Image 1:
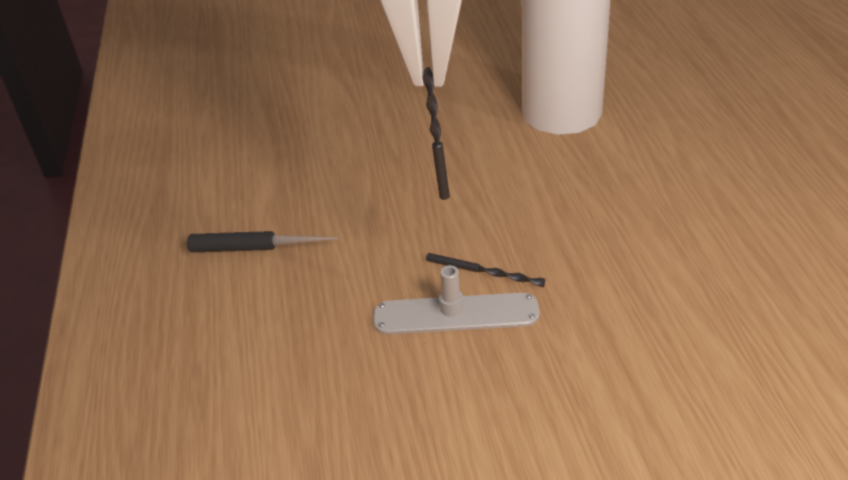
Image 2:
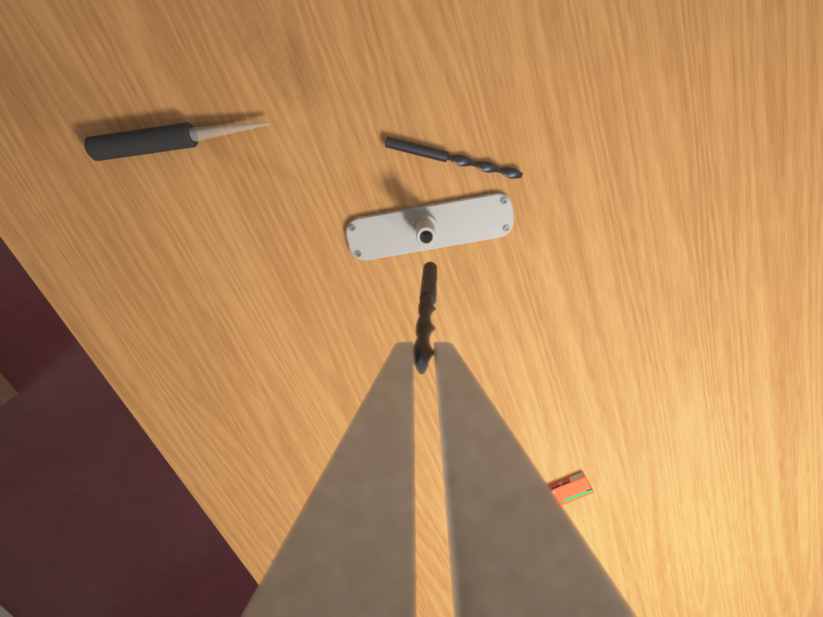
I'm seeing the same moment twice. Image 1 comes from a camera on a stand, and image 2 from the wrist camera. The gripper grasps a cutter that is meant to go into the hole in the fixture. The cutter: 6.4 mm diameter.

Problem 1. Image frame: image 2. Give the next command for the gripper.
Tilt the cutter's rear end 4° right, pivoting on its leading end. Then push it straight in.
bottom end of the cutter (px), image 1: (444, 197)
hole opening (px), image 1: (449, 271)
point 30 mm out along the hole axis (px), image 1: (447, 235)
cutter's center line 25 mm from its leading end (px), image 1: (439, 163)
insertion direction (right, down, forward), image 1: [0.06, 0.76, 0.65]
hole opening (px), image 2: (426, 237)
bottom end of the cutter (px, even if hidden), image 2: (430, 268)
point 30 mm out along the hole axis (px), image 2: (428, 251)
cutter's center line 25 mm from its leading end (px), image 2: (428, 287)
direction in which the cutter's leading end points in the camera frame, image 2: [0.06, -0.39, 0.92]
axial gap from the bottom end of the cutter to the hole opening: 59.7 mm
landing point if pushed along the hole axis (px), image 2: (426, 236)
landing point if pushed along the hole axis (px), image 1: (449, 270)
